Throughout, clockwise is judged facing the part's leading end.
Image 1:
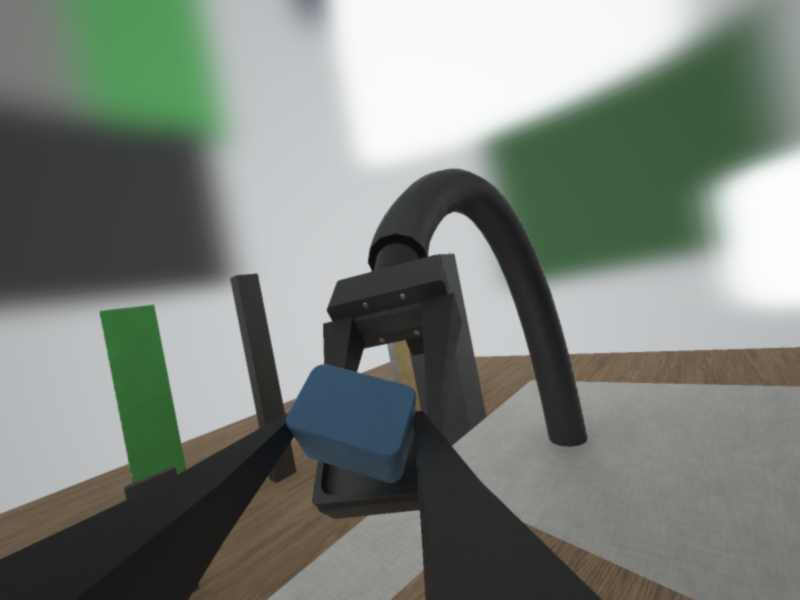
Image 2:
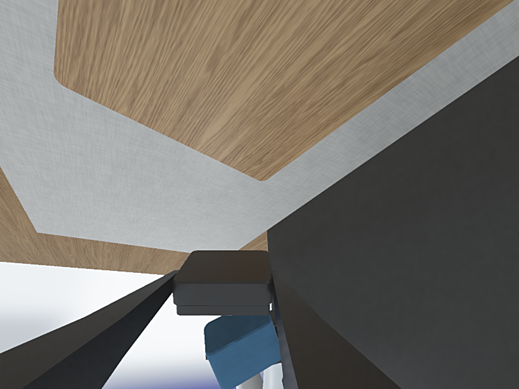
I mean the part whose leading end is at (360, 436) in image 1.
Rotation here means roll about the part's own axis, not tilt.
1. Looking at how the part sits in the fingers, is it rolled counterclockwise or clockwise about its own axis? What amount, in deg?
16° counterclockwise
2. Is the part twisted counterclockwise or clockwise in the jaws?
Counterclockwise
